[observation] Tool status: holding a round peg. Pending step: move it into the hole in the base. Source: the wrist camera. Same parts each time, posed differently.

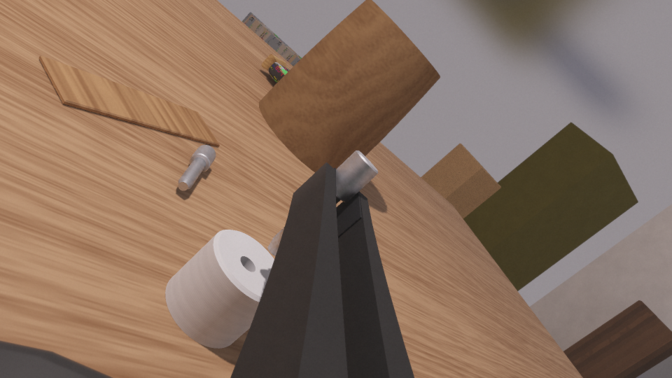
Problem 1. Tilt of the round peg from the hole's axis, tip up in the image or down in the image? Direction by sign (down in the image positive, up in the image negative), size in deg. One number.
+1
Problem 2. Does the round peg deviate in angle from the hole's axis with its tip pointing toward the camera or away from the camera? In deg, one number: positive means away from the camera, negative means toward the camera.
-5
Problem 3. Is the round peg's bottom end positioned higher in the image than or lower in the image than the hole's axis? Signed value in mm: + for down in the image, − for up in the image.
+2.4
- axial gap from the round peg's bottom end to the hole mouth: 8.9 mm

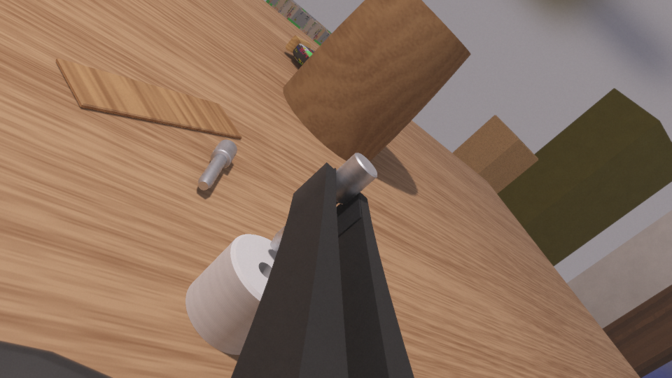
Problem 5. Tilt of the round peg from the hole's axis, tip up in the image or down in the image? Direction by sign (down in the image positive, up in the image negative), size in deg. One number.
-2
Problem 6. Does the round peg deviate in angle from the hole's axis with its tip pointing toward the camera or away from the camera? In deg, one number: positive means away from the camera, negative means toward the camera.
-1
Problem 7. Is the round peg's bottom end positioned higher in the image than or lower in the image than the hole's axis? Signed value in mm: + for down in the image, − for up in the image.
-3.9
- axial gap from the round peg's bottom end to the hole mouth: 2.8 mm

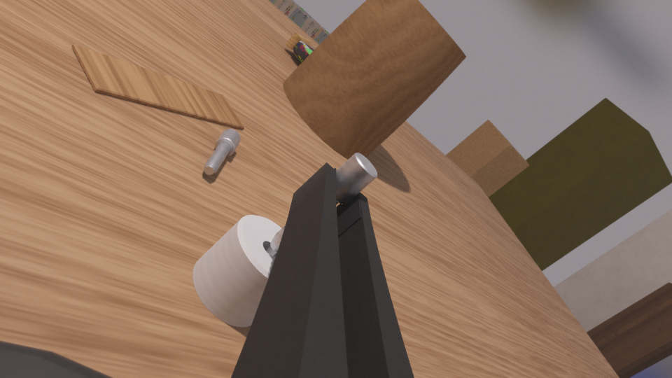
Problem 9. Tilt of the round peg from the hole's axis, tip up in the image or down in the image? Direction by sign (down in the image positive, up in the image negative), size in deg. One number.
0
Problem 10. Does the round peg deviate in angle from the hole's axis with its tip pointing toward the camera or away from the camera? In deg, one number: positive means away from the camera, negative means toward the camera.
0
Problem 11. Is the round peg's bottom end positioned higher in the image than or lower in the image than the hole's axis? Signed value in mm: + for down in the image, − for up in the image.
+0.7
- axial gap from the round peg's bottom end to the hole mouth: 2.9 mm

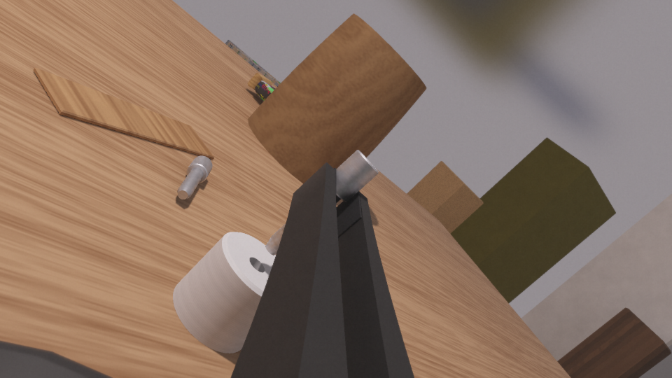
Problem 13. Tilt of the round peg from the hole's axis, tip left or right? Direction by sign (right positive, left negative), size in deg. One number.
-3
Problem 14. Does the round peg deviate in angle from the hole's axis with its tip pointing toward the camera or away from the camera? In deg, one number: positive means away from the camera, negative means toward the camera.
-5
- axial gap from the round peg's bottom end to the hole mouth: 6.2 mm

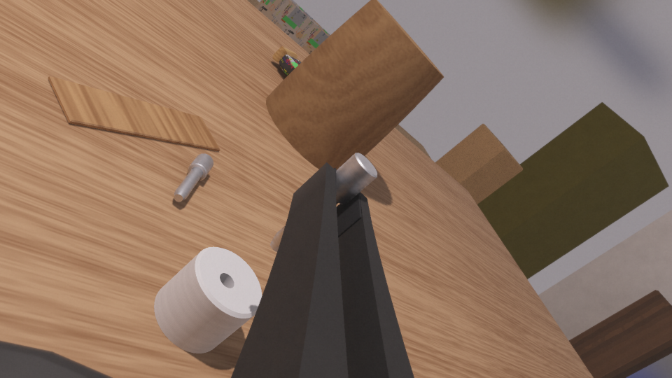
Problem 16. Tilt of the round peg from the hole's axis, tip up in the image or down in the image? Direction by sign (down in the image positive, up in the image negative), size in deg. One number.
+1
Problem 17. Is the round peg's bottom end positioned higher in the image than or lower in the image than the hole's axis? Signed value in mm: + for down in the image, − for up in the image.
+2.2
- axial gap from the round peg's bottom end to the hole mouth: 27.8 mm
